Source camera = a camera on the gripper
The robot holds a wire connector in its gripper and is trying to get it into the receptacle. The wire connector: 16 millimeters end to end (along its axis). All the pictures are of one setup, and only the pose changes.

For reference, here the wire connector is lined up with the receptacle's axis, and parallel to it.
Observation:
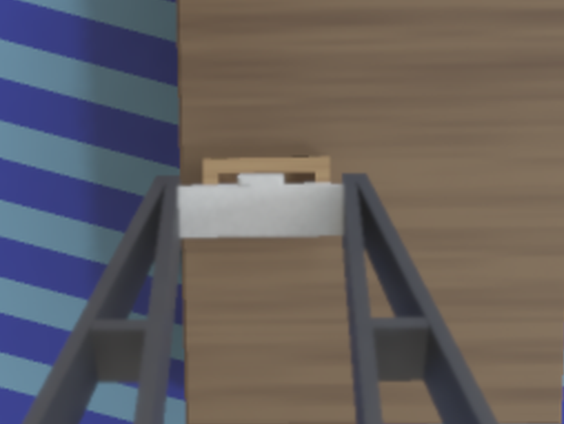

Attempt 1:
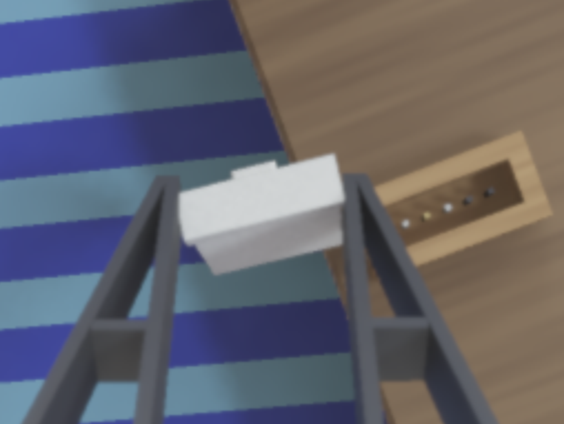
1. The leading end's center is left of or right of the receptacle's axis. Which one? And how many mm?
left, 22.7 mm
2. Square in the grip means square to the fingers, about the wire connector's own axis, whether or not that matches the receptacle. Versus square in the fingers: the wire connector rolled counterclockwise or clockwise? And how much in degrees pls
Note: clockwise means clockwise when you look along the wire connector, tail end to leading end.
counterclockwise, 11.3 degrees
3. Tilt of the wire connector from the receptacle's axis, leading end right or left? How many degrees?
right, 4.8 degrees
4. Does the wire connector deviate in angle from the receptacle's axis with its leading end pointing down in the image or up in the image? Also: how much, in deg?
down, 14.1 degrees
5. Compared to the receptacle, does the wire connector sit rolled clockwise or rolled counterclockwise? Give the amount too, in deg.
clockwise, 7.6 degrees
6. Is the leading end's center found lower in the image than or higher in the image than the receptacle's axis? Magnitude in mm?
lower, 4.5 mm
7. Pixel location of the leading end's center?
[277, 240]
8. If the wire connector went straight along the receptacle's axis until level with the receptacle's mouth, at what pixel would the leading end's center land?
[277, 241]
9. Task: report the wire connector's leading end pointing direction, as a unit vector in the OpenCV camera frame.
[0.17, 0.20, 0.96]

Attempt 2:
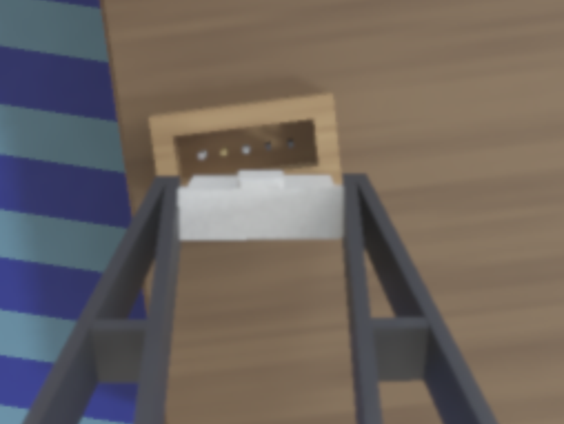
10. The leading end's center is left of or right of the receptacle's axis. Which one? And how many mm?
right, 2.1 mm
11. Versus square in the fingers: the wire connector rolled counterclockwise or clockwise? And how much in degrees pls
0.0 degrees
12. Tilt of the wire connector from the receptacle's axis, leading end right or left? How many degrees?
0.0 degrees
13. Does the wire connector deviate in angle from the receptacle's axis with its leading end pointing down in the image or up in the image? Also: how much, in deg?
0.0 degrees
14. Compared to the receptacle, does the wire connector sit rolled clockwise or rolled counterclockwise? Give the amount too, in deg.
clockwise, 6.2 degrees
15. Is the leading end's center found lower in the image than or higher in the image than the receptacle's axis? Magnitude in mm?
lower, 6.0 mm
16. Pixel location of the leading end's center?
[261, 196]
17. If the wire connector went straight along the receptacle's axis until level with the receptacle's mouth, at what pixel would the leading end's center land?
[261, 196]
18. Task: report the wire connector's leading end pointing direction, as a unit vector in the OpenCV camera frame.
[0.03, -0.28, 0.96]

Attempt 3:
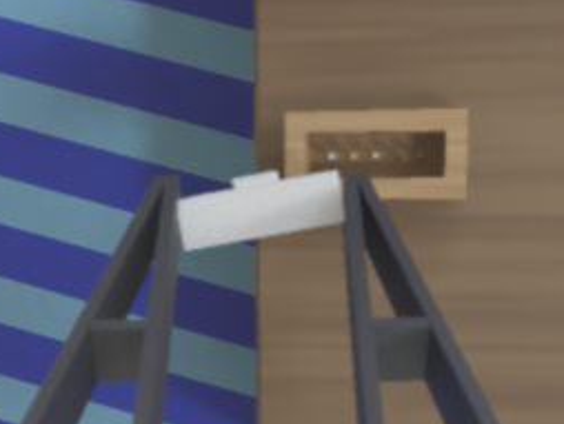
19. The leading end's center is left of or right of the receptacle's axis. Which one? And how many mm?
left, 14.7 mm
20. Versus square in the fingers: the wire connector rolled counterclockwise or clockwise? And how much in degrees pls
counterclockwise, 9.7 degrees
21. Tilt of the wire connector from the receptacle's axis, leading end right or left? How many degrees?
left, 6.6 degrees
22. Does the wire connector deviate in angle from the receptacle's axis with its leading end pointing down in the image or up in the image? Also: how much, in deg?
up, 2.1 degrees
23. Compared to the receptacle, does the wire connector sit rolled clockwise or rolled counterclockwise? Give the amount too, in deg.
counterclockwise, 9.7 degrees
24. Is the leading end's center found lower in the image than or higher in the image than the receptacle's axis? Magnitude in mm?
lower, 6.6 mm
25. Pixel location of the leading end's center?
[262, 205]
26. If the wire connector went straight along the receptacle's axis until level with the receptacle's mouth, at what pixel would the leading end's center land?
[266, 204]
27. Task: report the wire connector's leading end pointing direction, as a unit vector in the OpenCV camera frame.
[0.04, -0.19, 0.98]

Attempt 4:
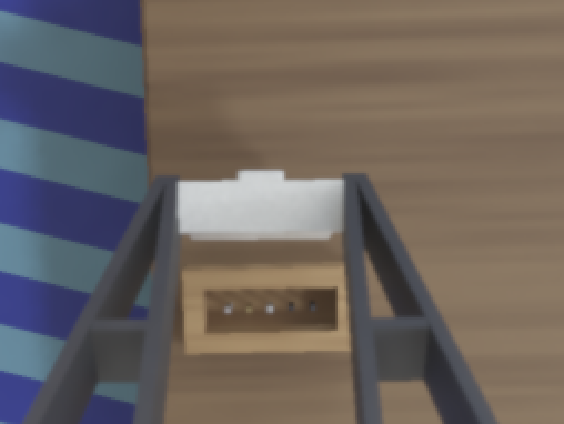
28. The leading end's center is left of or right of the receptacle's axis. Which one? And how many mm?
left, 1.4 mm
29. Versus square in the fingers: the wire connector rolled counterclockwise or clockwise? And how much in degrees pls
counterclockwise, 0.1 degrees
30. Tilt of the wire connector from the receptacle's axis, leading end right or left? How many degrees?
left, 1.1 degrees
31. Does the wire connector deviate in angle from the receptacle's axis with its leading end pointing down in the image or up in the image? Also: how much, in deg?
down, 8.4 degrees
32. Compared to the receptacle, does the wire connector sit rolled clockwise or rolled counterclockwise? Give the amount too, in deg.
clockwise, 0.8 degrees
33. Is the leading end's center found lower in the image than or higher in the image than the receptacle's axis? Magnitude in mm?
higher, 13.0 mm
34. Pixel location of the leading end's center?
[260, 218]
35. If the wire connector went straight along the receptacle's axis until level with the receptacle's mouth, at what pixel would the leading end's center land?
[260, 216]
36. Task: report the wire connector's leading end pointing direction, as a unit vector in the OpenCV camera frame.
[0.02, -0.04, 1.00]

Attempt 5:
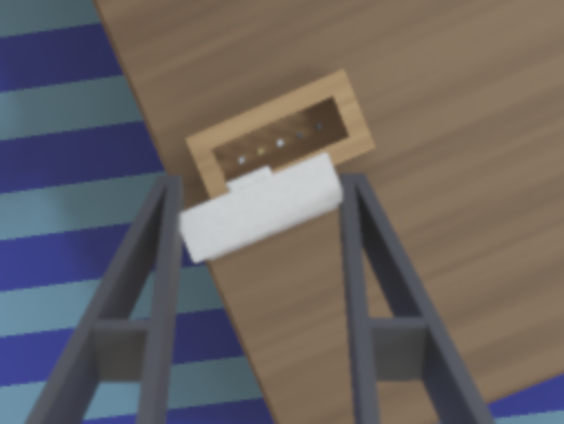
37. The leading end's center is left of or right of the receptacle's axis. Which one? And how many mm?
left, 1.8 mm
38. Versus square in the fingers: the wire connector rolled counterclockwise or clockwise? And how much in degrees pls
counterclockwise, 21.7 degrees
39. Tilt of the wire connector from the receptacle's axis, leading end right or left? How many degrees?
right, 2.5 degrees
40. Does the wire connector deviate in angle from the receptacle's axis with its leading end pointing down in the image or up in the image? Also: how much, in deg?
down, 5.7 degrees
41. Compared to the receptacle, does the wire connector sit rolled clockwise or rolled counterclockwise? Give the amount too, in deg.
clockwise, 0.6 degrees
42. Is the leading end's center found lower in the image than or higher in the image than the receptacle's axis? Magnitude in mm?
lower, 9.4 mm
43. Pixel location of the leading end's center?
[266, 214]
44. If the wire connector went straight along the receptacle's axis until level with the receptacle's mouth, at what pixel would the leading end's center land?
[267, 210]
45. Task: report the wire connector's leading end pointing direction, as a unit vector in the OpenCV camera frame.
[0.08, -0.09, 0.99]

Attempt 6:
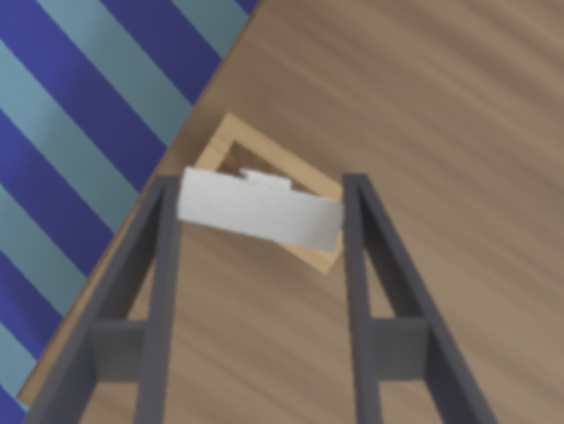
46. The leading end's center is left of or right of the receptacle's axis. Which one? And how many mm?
left, 2.1 mm
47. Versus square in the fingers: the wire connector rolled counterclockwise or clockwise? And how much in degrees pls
clockwise, 13.6 degrees
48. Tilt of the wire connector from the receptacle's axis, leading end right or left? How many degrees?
0.0 degrees
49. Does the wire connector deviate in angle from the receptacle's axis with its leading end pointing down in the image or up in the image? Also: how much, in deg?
0.0 degrees
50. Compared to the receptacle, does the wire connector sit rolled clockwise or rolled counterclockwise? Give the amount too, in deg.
counterclockwise, 19.8 degrees
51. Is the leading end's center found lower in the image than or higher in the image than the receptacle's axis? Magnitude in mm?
lower, 1.0 mm
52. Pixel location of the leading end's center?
[262, 205]
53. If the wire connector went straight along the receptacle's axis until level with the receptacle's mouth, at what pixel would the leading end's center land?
[263, 201]
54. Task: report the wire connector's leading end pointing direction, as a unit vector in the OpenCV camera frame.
[0.04, -0.19, 0.98]

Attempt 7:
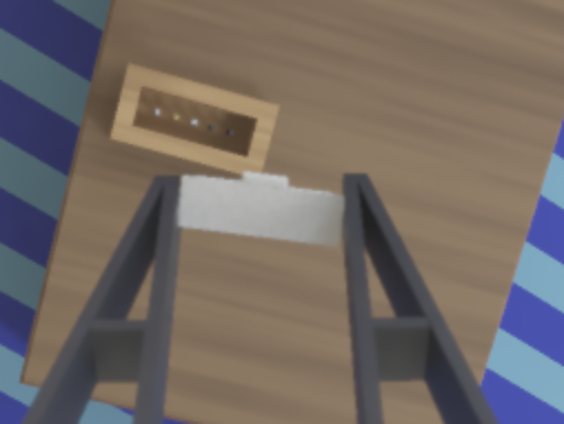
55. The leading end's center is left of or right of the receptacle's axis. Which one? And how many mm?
right, 6.9 mm
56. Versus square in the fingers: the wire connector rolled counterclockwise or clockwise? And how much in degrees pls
clockwise, 7.8 degrees
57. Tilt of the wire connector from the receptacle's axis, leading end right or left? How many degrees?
right, 7.9 degrees
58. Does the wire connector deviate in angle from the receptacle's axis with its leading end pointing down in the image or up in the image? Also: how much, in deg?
down, 0.5 degrees
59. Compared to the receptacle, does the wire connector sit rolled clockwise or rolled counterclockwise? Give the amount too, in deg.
counterclockwise, 8.0 degrees
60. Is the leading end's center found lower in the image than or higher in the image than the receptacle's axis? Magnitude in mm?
lower, 11.3 mm
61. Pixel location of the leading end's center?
[262, 205]
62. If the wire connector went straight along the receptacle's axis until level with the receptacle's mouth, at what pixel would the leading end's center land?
[239, 194]
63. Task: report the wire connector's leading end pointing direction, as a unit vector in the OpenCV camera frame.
[0.04, -0.19, 0.98]
